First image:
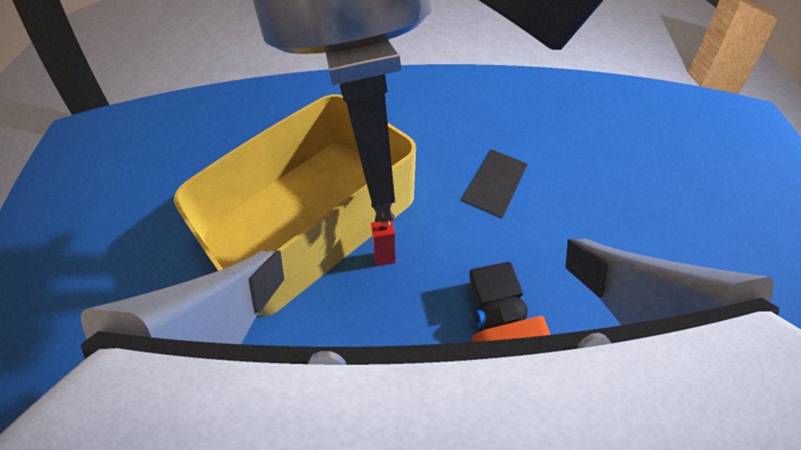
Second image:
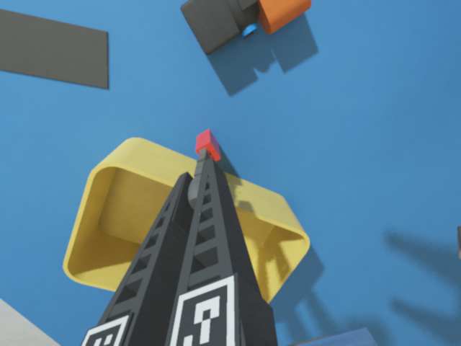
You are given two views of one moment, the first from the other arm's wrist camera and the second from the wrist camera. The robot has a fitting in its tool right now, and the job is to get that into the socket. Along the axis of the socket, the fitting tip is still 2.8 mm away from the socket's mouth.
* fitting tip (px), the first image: (386, 225)
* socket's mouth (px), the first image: (382, 227)
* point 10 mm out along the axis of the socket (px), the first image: (382, 217)
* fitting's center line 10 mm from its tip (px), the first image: (383, 213)
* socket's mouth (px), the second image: (208, 154)
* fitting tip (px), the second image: (207, 153)
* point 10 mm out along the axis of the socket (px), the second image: (208, 160)
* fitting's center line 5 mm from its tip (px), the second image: (206, 157)
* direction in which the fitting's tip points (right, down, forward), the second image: [0.00, -0.54, 0.84]
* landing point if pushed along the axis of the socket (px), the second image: (207, 151)
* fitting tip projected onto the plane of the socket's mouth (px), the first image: (386, 227)

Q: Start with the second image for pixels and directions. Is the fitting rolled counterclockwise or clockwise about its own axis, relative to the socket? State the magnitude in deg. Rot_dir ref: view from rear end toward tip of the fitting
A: Hard to tell from this view: probably between 17 degrees clockwise and 14 degrees counterclockwise. I'd look again from closer, or from another side.

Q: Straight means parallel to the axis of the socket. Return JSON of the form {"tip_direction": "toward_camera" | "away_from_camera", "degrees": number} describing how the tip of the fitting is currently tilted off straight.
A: {"tip_direction": "toward_camera", "degrees": 9}

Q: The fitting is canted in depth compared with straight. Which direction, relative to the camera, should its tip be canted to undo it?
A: Away from the camera

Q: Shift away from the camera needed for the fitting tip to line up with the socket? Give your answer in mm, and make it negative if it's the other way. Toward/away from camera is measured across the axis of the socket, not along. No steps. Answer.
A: 2

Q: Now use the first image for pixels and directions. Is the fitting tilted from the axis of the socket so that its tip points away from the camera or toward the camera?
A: toward
